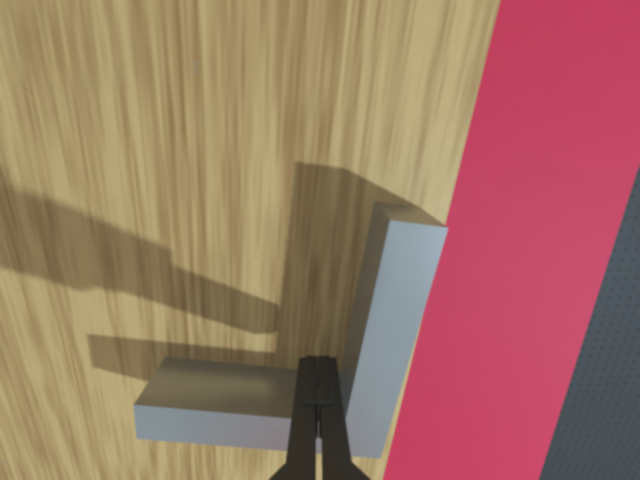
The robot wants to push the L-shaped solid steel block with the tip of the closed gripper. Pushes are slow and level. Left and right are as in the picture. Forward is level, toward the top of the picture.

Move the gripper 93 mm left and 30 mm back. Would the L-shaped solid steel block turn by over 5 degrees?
Yes.
